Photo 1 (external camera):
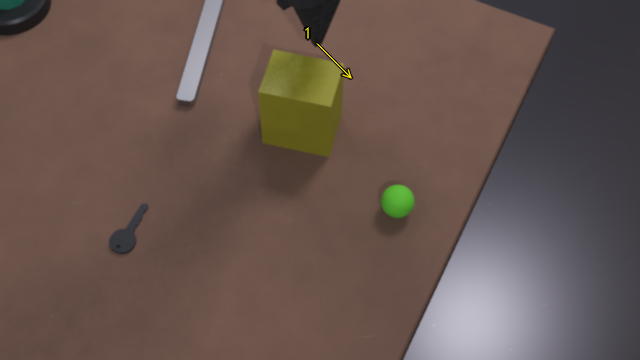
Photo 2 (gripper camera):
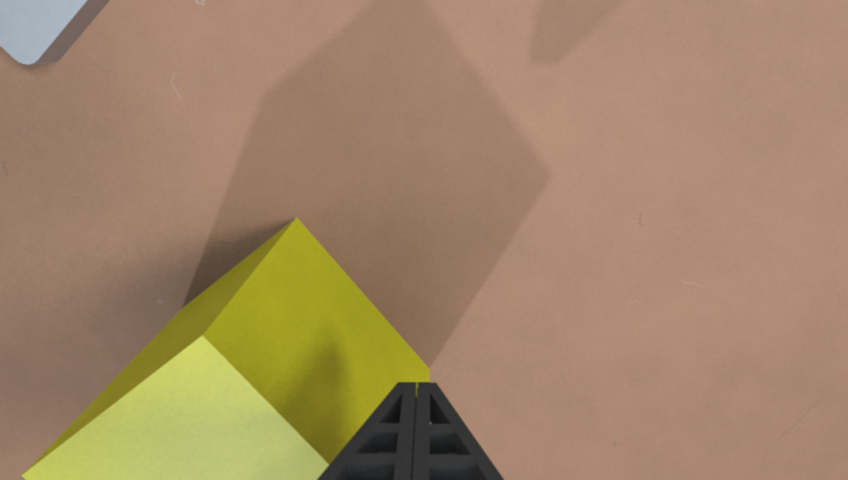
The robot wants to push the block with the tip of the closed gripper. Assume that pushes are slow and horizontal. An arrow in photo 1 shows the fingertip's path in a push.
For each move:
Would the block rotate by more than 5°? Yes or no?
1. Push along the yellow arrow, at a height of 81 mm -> Yes
